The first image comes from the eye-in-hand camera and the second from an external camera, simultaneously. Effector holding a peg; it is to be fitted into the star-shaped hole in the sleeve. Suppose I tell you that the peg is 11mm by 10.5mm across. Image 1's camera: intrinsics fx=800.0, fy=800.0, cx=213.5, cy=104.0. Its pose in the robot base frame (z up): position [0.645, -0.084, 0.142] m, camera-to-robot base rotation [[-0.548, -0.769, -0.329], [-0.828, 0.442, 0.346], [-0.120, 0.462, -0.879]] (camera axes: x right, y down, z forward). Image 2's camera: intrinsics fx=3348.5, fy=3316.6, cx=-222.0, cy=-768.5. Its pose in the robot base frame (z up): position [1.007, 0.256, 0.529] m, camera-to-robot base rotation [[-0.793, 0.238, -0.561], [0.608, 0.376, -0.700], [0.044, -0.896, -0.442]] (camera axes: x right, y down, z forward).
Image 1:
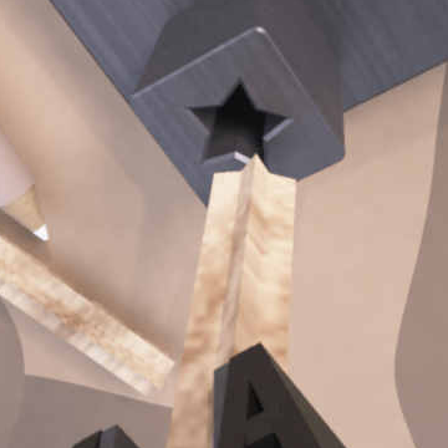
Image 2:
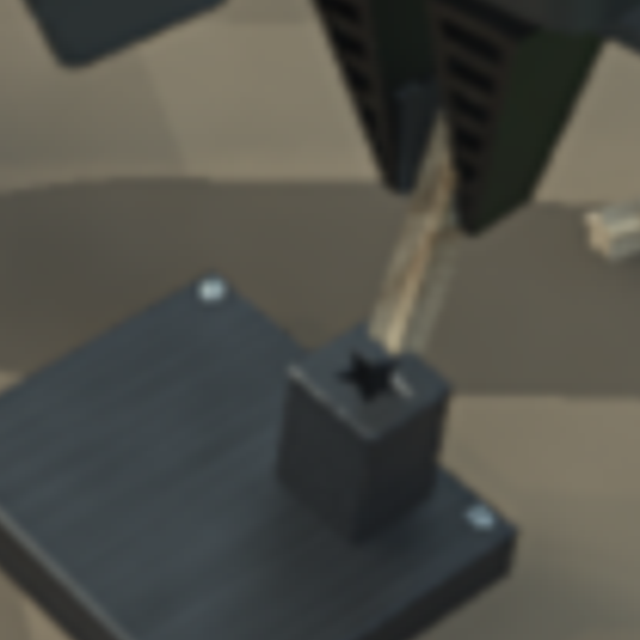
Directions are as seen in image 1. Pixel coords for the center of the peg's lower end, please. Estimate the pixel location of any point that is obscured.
(254,186)
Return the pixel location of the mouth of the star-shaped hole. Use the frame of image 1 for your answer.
(236,129)
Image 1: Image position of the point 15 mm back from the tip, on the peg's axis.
(245,268)
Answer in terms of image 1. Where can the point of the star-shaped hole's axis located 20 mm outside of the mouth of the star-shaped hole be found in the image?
(220,211)
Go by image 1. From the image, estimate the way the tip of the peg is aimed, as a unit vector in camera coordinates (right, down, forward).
[0.11, -0.57, 0.81]
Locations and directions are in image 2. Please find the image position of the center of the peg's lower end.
(396,337)
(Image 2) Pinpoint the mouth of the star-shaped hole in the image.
(371,375)
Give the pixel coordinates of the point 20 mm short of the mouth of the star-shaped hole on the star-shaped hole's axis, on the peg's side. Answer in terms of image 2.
(384,299)
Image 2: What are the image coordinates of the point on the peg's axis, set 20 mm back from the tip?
(422,260)
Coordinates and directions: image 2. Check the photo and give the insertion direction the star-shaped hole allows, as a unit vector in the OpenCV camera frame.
[-0.04, 0.90, 0.44]
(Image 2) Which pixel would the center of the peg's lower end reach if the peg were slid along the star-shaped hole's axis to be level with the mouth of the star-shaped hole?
(392,363)
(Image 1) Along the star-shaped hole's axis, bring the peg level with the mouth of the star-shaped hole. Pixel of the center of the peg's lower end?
(258,160)
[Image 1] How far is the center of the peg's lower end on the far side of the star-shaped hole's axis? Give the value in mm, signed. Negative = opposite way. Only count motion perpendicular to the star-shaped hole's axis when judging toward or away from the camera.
4
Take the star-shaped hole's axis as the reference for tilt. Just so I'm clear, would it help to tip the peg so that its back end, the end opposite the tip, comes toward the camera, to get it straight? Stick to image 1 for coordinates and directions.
Yes
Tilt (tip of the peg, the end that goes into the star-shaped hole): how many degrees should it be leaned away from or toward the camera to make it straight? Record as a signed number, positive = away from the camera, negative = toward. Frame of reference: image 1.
7°
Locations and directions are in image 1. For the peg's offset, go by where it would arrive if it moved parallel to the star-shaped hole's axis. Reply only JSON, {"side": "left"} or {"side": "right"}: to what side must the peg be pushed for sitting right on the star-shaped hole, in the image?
{"side": "left"}
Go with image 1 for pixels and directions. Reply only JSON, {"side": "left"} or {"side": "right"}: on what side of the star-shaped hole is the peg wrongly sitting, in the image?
{"side": "right"}
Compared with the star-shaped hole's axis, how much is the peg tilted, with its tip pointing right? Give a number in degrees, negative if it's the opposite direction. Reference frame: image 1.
-1
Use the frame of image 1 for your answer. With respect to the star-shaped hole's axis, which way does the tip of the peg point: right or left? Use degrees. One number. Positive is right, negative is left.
-1
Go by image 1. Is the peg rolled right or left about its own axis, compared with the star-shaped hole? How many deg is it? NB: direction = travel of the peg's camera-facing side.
1° left
